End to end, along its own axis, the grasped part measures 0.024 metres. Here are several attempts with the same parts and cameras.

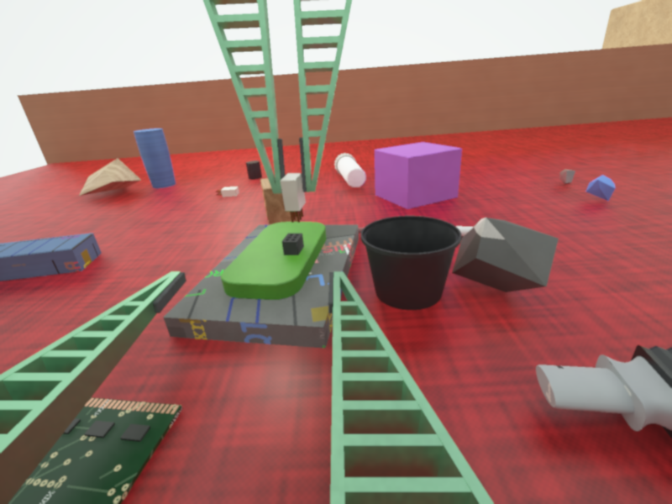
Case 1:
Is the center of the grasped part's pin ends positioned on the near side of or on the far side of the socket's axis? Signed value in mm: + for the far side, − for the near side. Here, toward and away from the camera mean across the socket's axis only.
-0.7

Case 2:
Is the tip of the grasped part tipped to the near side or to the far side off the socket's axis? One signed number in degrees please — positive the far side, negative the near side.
3.8
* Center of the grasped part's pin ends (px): [297, 219]
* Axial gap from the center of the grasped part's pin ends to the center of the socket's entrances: 10.5 mm

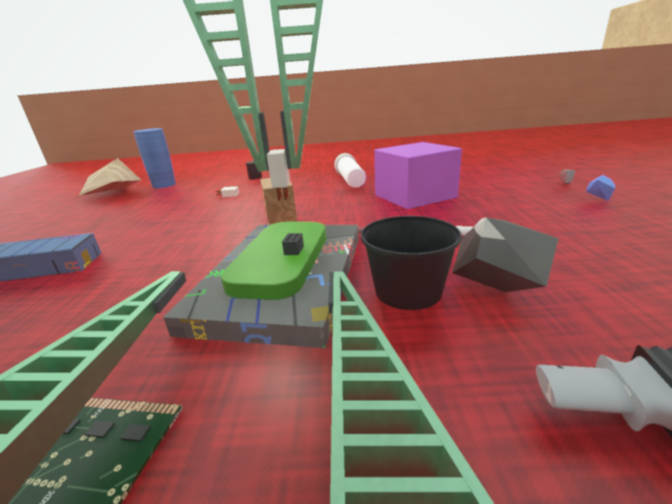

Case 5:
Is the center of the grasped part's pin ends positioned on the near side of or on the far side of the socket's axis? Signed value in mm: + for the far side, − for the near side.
-1.9

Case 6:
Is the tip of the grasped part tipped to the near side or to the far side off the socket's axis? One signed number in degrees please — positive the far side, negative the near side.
0.0
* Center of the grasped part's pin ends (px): [283, 198]
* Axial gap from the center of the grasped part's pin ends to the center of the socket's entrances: 23.6 mm

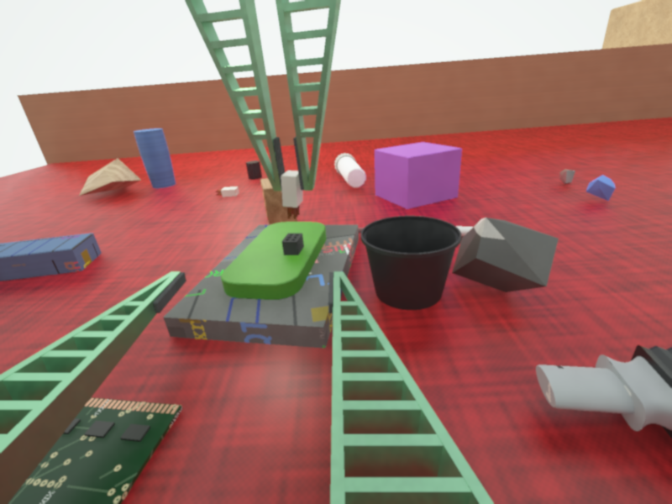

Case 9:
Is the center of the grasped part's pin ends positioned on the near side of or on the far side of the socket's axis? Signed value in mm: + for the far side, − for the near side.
2.7

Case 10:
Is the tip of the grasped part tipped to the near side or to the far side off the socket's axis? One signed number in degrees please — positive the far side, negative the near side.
1.6
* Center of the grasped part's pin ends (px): [293, 216]
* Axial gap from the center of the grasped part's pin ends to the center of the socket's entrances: 11.2 mm

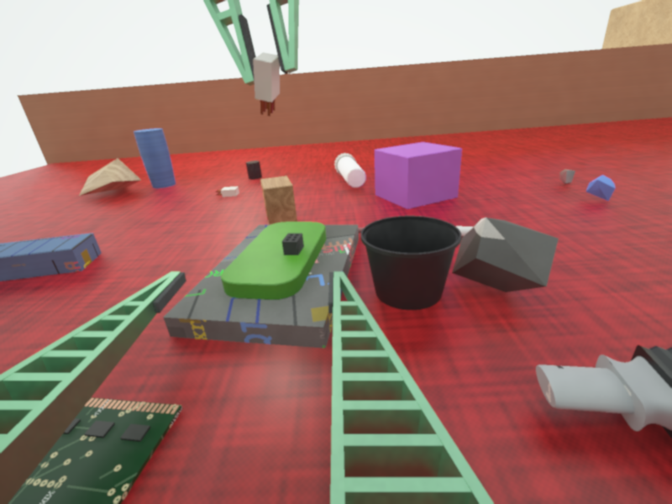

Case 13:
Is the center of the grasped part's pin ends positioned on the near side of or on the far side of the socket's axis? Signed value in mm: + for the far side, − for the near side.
1.3

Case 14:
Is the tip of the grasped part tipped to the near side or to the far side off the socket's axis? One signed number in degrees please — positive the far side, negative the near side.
20.6
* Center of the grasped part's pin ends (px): [268, 112]
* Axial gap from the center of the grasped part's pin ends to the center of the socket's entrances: 66.2 mm

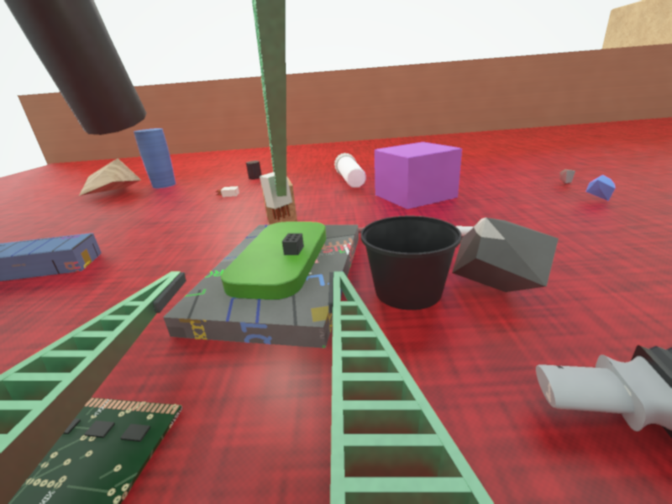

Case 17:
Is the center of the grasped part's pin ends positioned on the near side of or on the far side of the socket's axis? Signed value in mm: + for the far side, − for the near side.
1.6

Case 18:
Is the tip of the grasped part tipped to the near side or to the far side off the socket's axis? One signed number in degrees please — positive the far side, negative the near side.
-1.6
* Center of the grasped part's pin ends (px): [282, 217]
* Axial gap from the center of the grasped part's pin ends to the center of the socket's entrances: 11.8 mm

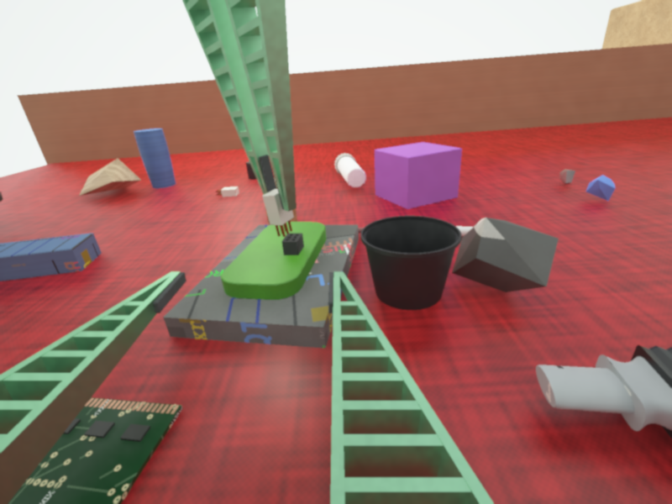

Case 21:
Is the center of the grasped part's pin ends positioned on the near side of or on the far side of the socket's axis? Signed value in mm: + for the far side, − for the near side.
-0.2

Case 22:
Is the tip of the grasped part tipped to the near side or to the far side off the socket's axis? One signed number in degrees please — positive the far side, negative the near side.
-1.2
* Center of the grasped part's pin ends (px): [285, 233]
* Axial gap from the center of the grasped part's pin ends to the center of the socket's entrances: 2.8 mm

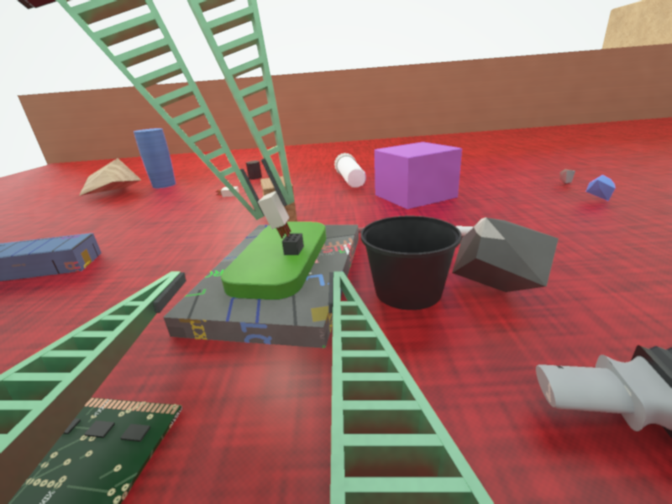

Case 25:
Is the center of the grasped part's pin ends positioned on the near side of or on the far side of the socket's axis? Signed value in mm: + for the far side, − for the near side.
1.9

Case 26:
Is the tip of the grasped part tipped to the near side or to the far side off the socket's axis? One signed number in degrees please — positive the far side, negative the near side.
-6.3
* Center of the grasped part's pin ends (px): [286, 235]
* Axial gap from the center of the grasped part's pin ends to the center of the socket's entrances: 1.0 mm

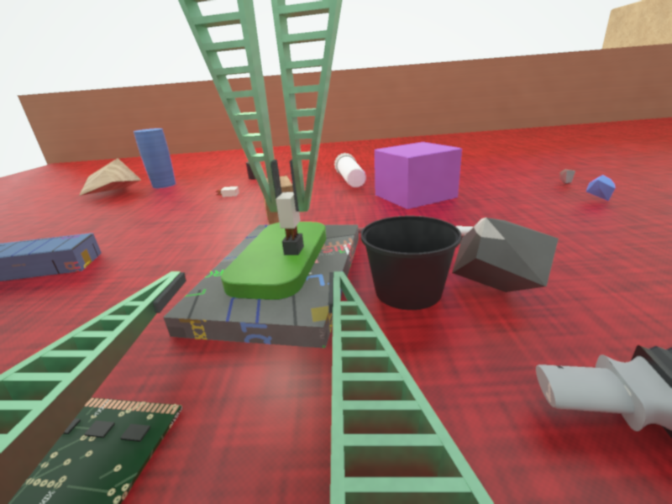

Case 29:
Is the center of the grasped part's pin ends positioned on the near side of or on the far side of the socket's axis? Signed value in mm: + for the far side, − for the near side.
0.0

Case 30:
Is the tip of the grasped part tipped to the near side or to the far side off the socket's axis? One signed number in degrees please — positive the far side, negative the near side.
0.0
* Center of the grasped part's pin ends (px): [292, 237]
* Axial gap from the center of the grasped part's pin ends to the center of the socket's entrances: 0.1 mm
